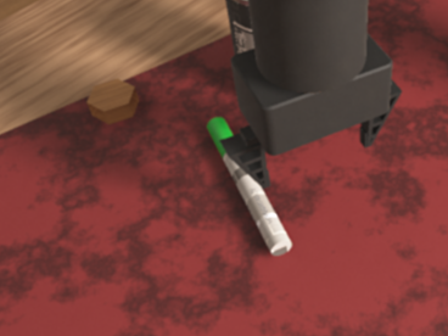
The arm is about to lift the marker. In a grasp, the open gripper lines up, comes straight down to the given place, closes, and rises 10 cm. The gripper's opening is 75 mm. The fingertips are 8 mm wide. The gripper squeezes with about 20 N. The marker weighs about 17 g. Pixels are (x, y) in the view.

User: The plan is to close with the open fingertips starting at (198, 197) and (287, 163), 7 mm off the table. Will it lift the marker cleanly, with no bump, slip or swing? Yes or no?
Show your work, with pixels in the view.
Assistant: Way in: clear.
The fingers overlap it by 9 mm from their tips.
Width at the pads: 15 mm
Once gripped, the pads press on it head-on.
Weight: about 17 g
Center of mass: (245, 180), 2 mm horizontally from the middle of where it's gripped
The pads can hold that.
Answer: Yes
